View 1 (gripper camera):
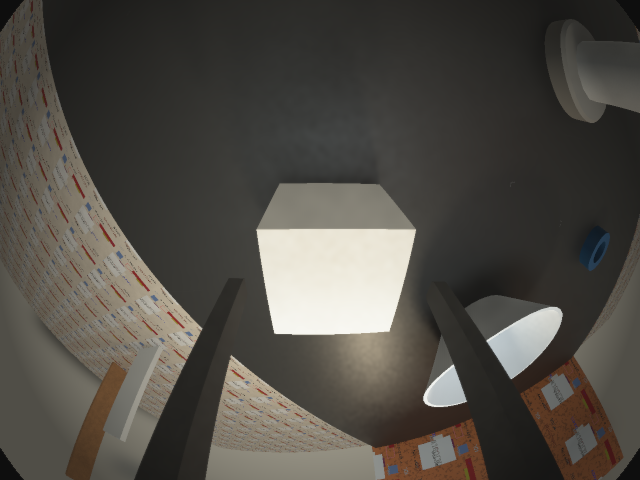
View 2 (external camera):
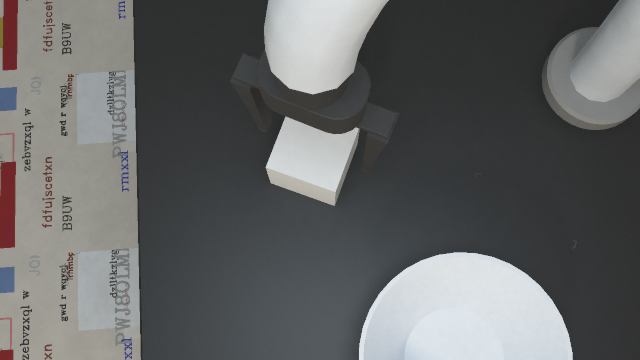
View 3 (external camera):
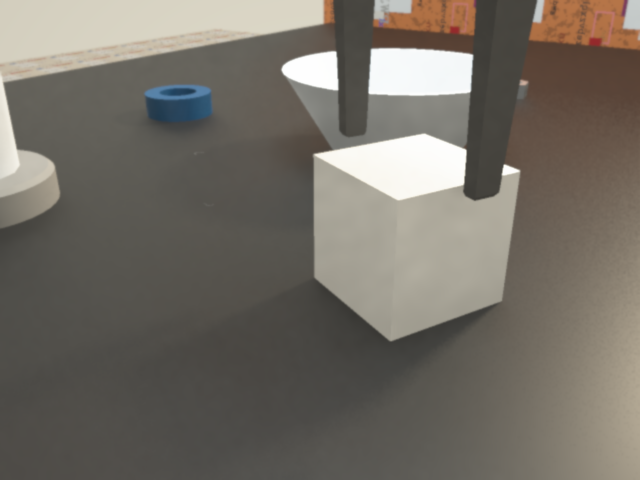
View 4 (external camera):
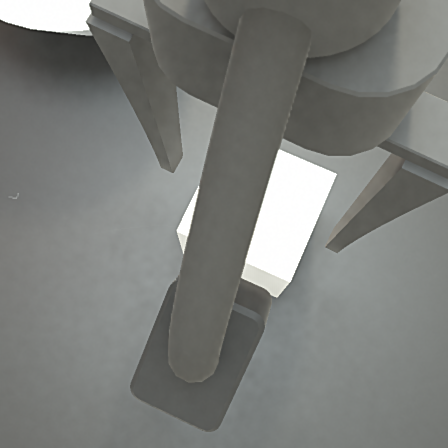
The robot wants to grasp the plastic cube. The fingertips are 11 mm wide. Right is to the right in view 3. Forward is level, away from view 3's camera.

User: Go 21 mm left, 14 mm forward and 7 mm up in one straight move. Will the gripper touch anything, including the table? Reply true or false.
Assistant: false
